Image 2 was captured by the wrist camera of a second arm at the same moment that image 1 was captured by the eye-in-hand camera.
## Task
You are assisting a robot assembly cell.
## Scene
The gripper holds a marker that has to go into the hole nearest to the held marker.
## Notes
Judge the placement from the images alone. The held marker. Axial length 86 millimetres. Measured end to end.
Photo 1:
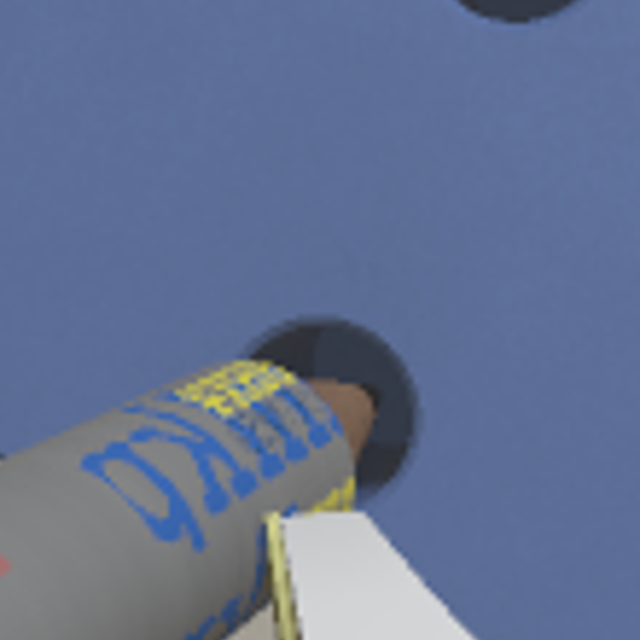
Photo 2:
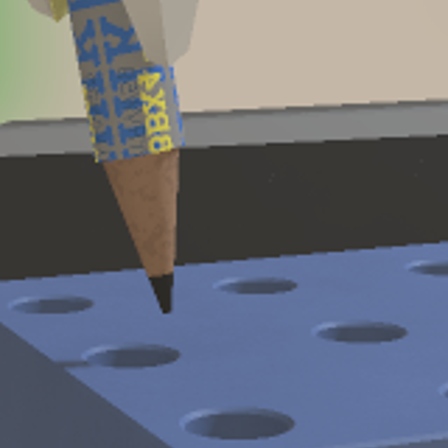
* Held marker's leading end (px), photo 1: [373, 395]
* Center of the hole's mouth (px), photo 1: [318, 419]
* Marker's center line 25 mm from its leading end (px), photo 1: [241, 477]
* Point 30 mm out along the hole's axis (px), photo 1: [229, 486]
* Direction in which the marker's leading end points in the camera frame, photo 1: [0.30, -0.04, 0.95]
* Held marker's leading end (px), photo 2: [167, 312]
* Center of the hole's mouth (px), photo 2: [130, 355]
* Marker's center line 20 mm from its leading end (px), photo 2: [144, 180]
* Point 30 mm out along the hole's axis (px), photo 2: [130, 158]
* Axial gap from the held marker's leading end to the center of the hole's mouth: 7.1 mm
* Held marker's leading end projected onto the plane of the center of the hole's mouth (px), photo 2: [166, 358]
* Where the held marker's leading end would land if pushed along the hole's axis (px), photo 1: [387, 383]
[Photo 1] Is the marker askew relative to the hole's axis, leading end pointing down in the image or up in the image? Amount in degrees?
4° up
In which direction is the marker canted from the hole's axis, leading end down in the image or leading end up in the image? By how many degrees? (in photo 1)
4° up
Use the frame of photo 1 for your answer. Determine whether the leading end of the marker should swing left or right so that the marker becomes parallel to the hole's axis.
Left
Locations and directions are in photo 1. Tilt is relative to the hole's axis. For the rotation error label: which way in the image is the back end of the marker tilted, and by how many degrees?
Left, 9°
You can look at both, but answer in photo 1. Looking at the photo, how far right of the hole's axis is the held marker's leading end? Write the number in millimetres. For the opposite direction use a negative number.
5.2
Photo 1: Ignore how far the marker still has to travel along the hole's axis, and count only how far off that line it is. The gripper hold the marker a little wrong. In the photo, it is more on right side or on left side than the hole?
Right side
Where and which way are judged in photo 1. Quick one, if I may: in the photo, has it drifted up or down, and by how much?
Up, 2.7 mm
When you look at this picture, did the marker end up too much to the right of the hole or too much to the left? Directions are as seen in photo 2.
right
